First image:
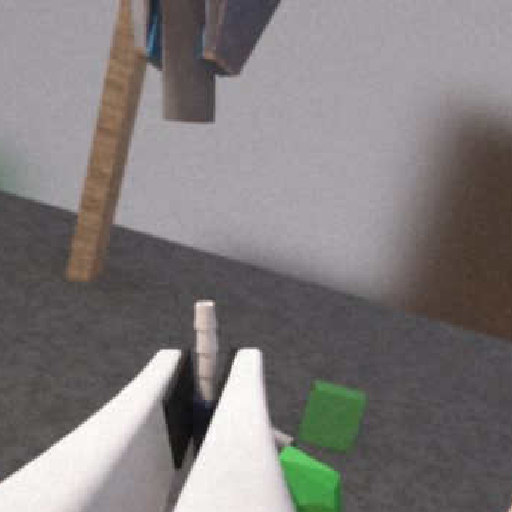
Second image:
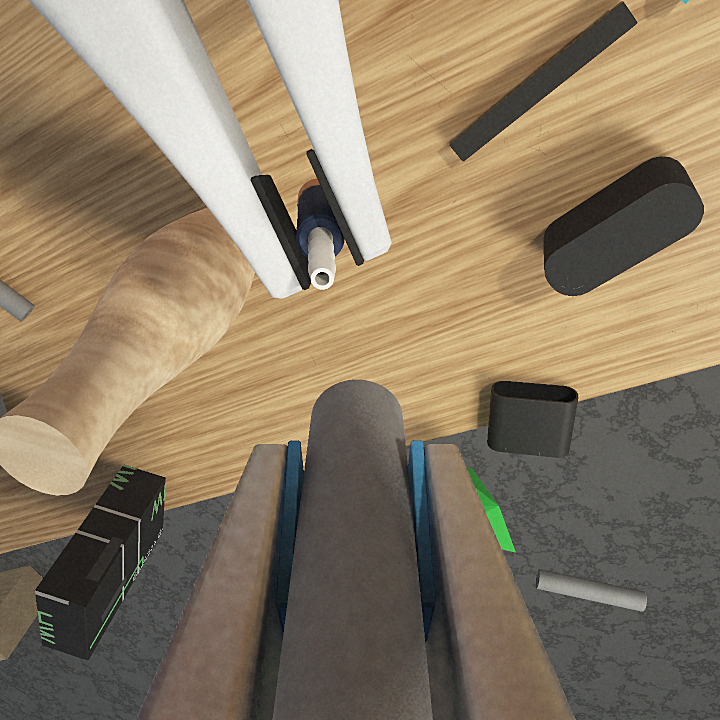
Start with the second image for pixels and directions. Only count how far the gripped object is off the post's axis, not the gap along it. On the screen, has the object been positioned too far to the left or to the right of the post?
It has been positioned too far to the right.
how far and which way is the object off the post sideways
3.0 mm right
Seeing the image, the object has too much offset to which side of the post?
The right
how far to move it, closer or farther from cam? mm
closer, 3.1 mm
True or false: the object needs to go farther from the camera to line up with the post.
False
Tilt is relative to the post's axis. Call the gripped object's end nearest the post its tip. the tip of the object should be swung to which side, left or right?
left
